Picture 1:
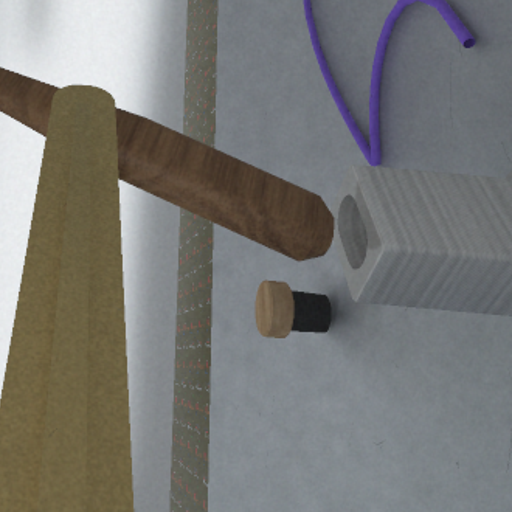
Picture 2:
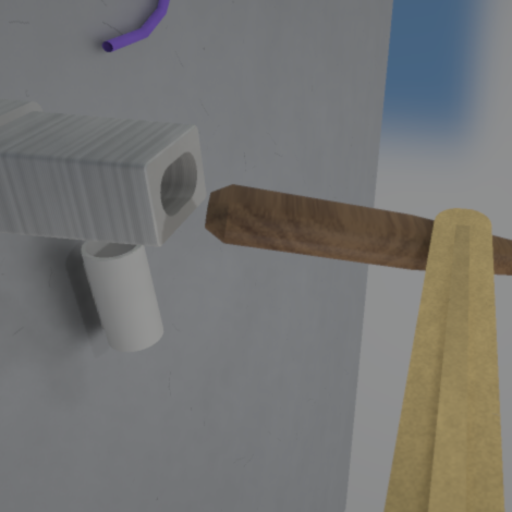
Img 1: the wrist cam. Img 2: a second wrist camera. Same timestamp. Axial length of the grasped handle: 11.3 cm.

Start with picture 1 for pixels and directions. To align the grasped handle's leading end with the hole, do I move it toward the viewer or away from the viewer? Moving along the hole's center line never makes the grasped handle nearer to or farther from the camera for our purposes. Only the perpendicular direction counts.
Away
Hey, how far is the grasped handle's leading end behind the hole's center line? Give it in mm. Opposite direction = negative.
-5.7
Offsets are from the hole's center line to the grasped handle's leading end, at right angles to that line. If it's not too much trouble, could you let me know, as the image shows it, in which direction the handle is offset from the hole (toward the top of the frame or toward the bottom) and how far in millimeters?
Toward the bottom of the frame, 1.5 mm
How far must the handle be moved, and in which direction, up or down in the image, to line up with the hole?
1.5 mm up
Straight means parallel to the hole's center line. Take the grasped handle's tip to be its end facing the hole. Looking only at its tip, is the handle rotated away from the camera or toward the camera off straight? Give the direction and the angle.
Toward the camera, 2°
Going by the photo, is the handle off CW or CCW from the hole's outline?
It's off 3° CW.
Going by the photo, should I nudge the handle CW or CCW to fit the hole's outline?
Nudge it 3° CCW.
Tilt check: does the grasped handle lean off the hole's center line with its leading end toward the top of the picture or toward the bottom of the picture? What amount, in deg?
20° down
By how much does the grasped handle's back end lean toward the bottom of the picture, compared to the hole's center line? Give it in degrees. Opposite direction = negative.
-20
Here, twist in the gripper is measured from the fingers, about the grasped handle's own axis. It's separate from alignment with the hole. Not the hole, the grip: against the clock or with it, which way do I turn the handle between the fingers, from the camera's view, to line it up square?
against
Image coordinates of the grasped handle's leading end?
[326, 236]
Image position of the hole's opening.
[351, 231]
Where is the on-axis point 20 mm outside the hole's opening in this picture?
[258, 222]
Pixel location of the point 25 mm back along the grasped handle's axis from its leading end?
[214, 185]
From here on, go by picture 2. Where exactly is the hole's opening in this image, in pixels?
[179, 183]
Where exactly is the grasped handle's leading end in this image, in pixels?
[207, 209]
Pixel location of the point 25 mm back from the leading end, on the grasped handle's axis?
[329, 228]
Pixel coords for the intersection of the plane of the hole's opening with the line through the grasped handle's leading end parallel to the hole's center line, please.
[171, 206]
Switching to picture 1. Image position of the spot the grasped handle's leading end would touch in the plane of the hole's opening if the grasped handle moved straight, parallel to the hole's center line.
[363, 239]
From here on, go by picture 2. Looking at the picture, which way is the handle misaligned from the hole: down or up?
Down
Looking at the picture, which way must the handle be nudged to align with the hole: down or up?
Up
